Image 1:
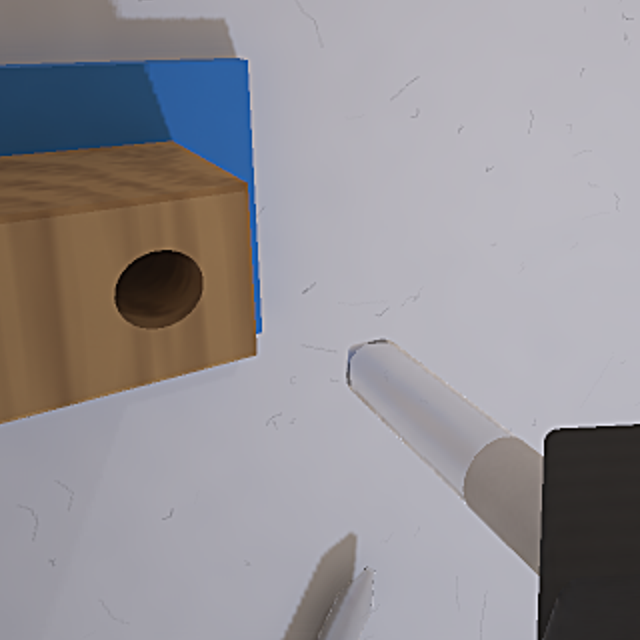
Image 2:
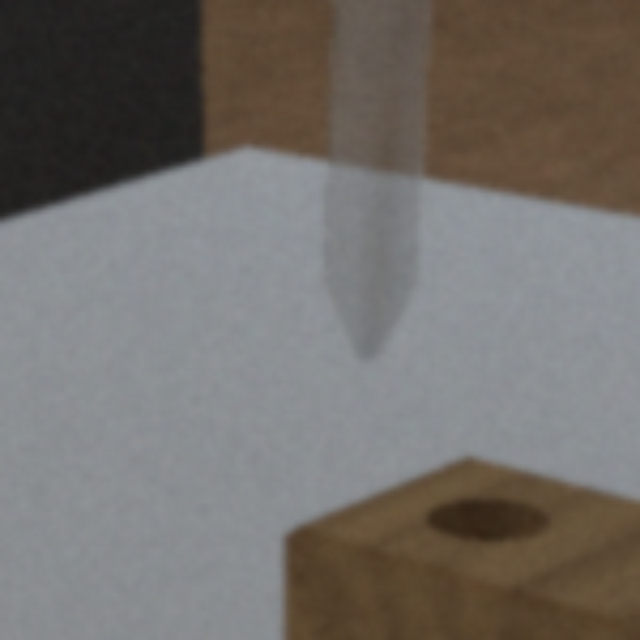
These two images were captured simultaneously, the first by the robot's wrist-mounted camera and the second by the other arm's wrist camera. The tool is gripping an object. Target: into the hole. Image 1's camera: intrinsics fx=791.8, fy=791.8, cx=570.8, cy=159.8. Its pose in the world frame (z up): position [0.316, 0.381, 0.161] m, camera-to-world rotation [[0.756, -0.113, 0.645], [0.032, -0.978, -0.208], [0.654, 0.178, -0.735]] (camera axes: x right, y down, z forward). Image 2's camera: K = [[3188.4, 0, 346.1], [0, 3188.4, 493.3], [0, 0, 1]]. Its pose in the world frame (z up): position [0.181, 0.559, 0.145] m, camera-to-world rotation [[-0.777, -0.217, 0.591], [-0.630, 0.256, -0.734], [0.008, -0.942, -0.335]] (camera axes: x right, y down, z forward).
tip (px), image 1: (355, 350)
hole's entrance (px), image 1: (160, 289)
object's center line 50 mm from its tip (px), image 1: (533, 505)
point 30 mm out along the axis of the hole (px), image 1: (234, 370)
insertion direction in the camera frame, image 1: [-0.65, -0.18, 0.73]
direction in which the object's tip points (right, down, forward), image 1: [-0.60, -0.14, 0.79]
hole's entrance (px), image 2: (488, 519)
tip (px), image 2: (366, 356)
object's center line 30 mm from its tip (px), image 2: (379, 60)
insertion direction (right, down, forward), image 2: [-0.01, 0.94, 0.34]
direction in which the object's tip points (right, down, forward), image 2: [-0.04, 0.91, 0.41]
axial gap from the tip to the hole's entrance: 7 mm
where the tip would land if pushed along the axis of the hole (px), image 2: (366, 426)
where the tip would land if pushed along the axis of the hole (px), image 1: (335, 335)

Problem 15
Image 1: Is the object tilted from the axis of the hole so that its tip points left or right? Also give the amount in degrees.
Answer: right, 4°

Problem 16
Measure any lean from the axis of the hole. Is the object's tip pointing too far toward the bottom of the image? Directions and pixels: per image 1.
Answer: Yes

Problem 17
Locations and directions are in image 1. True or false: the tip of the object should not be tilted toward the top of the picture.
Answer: False

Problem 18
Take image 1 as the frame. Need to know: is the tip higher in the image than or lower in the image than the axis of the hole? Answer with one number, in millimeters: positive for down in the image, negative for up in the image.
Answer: 15

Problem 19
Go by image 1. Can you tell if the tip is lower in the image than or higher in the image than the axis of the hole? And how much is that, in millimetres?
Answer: lower, 15 mm

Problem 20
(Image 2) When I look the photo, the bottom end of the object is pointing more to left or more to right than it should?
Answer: left

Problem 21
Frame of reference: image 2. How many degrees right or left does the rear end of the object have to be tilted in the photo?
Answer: 2° left.
